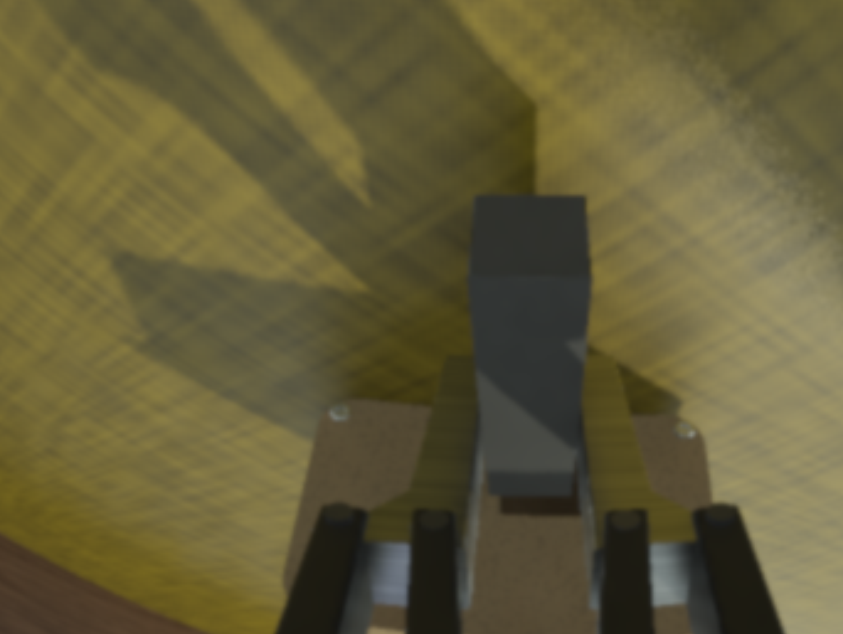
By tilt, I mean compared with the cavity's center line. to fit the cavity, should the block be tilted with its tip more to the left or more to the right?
left

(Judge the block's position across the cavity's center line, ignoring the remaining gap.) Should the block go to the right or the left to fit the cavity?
It should go to the right.
